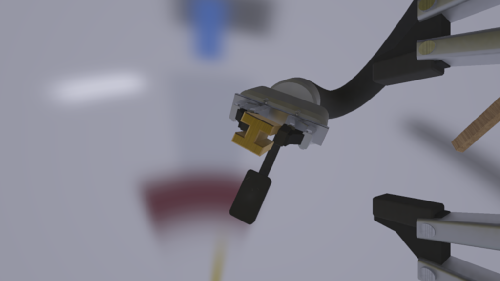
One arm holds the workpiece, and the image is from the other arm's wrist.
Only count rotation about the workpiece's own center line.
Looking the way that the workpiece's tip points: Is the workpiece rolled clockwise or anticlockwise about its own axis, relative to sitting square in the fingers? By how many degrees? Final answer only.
anticlockwise, 5.1 deg
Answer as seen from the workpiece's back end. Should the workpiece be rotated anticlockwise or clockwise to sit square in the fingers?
clockwise
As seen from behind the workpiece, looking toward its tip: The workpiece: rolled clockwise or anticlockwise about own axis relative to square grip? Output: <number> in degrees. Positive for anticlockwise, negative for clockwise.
5.1
